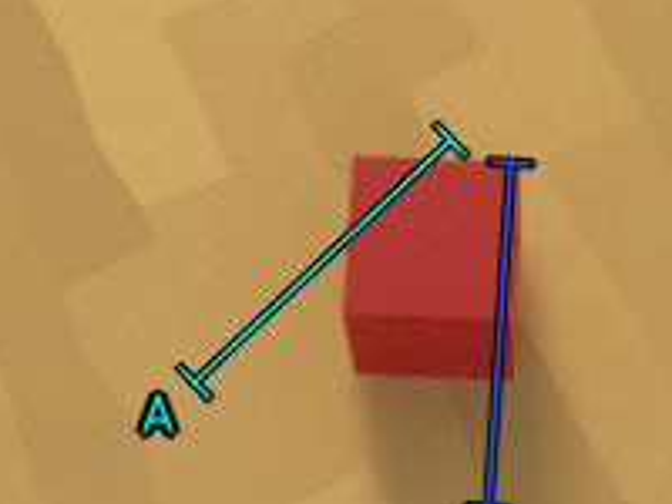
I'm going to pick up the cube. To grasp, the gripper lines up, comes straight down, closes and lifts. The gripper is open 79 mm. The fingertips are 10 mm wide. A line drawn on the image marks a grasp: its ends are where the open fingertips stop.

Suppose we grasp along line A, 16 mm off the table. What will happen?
It slips out as the fingers close.
